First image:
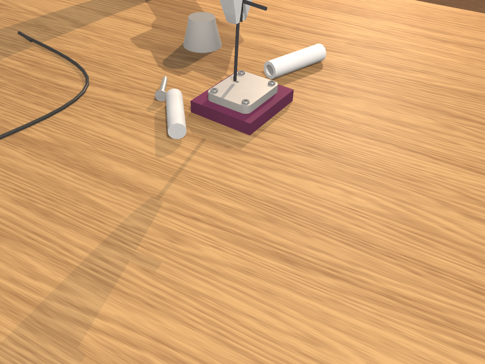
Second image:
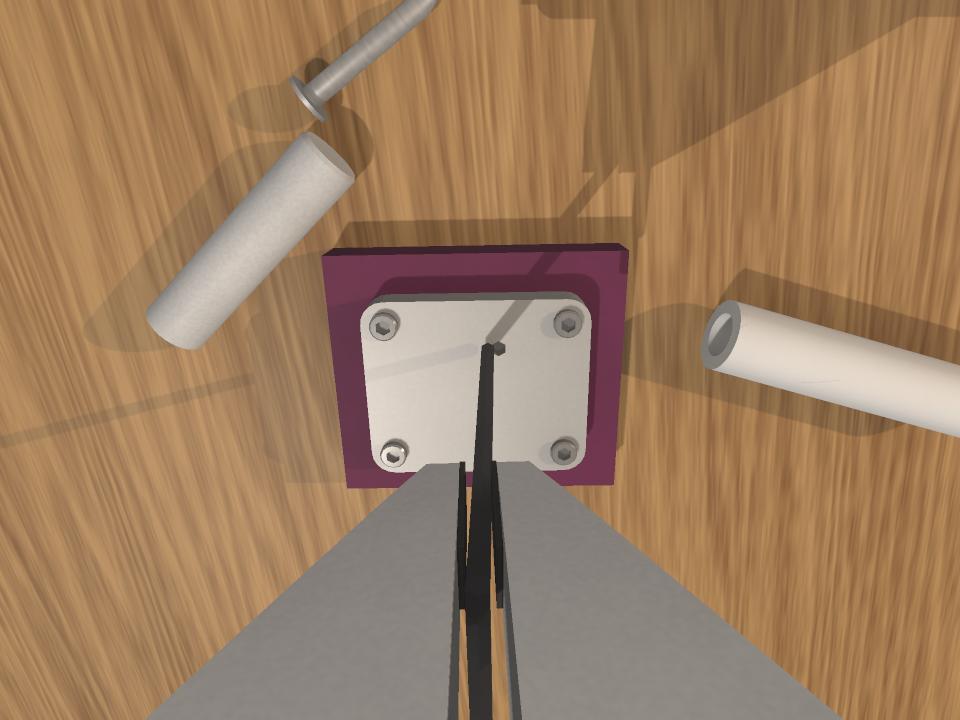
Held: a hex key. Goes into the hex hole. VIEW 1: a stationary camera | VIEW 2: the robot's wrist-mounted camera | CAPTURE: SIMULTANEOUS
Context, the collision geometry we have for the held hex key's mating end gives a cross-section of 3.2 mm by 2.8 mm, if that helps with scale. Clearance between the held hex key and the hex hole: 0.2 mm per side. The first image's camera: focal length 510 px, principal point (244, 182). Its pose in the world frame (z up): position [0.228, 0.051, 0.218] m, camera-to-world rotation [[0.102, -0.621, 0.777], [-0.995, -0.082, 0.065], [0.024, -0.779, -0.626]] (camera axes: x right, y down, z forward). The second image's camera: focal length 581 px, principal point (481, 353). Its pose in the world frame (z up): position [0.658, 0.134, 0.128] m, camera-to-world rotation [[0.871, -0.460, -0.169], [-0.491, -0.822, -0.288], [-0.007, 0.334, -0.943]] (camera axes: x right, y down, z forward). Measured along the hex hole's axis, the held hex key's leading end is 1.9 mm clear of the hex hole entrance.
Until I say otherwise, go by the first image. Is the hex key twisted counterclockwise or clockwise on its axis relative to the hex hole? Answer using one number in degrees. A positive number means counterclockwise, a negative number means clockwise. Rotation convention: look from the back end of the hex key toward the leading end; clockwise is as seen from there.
0

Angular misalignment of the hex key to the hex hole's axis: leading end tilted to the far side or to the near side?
far side

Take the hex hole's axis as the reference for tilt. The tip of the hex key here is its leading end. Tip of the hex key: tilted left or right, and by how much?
Left by 2°

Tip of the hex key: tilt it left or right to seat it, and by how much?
Right by 2°

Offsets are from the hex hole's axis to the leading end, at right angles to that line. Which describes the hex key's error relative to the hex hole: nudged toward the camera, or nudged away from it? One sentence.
It's nudged toward the camera.

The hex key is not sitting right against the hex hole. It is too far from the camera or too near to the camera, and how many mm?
Too near to the camera, by 2 mm.

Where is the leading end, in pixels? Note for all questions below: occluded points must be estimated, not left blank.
(234, 80)

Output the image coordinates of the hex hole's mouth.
(237, 81)

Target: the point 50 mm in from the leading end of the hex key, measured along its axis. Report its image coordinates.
(237, 27)

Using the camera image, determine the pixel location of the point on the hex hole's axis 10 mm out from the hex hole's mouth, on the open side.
(237, 71)

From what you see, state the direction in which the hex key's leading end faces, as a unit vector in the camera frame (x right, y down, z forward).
[-0.06, 0.75, 0.66]

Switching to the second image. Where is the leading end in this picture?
(487, 348)

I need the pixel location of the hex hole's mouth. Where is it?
(498, 348)

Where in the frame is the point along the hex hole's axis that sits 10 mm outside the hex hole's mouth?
(499, 363)

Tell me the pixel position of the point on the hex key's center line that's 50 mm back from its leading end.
(482, 476)

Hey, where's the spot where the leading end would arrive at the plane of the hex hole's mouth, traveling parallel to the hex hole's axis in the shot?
(487, 346)

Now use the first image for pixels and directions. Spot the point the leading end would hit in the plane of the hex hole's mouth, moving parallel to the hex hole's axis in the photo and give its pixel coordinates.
(234, 82)

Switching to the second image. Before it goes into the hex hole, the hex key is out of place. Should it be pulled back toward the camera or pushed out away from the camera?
Pushed out

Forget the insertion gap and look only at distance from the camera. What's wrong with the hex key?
Too close to the camera.
